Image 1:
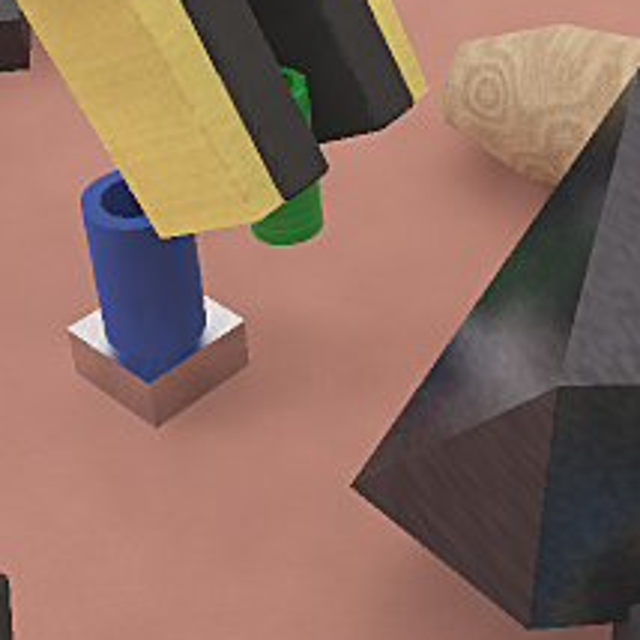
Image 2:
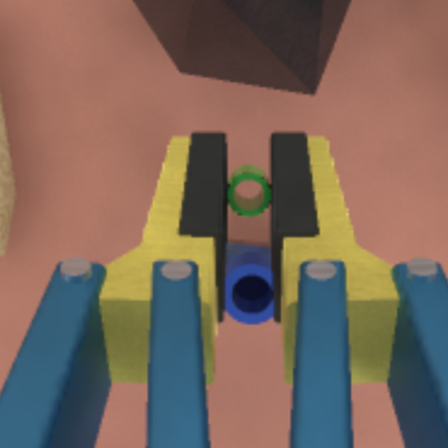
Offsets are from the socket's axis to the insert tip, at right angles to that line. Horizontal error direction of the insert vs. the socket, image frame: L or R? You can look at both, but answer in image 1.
R
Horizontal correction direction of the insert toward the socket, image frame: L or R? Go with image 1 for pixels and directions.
L
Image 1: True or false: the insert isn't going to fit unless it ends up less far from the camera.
False
